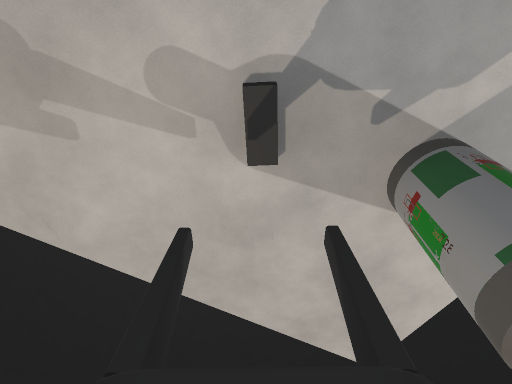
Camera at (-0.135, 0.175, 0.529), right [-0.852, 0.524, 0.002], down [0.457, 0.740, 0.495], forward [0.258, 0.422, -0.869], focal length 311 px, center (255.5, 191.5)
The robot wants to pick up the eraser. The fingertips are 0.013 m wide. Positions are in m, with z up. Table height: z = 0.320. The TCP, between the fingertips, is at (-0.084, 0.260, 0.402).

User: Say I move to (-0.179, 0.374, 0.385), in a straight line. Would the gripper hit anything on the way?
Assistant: Yes
